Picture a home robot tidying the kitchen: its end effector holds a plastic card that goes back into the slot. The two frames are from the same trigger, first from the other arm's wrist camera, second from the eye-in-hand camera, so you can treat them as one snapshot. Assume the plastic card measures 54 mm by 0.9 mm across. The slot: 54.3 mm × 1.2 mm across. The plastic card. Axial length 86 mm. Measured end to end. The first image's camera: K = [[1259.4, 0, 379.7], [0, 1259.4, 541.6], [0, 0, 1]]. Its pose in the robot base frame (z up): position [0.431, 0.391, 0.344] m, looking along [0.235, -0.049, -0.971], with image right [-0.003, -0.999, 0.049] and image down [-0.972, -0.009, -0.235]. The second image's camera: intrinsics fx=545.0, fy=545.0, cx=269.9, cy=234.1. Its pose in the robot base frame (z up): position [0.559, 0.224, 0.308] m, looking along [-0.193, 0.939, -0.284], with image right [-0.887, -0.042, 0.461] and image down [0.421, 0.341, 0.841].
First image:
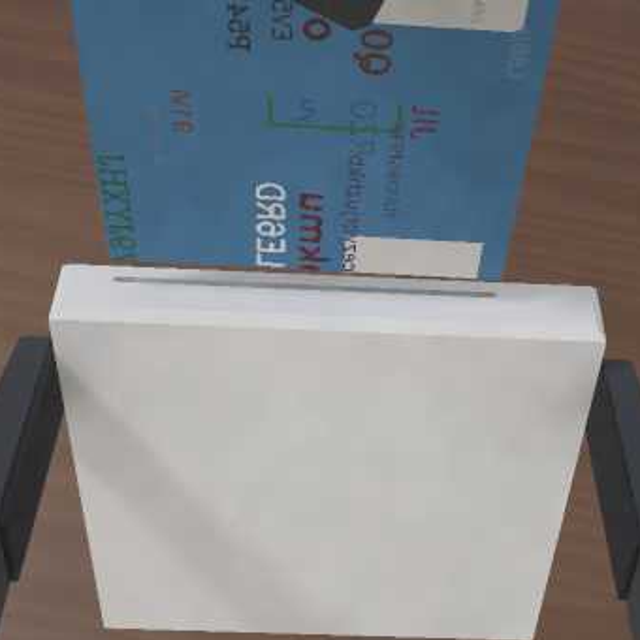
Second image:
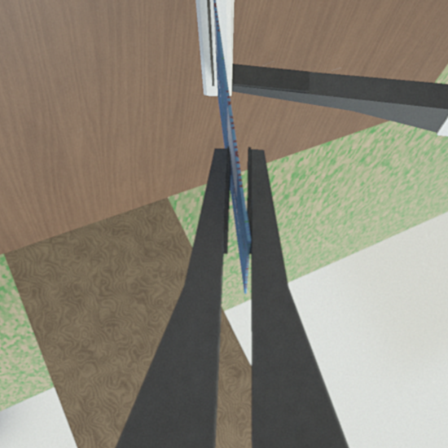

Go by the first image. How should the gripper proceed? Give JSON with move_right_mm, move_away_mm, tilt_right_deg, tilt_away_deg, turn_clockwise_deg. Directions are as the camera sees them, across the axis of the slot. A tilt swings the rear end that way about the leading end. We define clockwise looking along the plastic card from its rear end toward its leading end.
{"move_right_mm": -0.1, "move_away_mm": 2.4, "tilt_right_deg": -1, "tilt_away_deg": 8, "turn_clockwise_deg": 0}
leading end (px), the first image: [307, 268]
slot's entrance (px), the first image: [306, 287]
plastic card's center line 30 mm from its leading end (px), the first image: [312, 85]
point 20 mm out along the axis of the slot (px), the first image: [308, 163]
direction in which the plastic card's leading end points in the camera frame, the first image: [-0.07, 0.54, 0.84]
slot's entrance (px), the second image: [210, 42]
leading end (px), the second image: [216, 53]
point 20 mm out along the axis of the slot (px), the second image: [208, 87]
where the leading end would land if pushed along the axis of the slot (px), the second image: [217, 42]
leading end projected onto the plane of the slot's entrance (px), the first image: [306, 297]
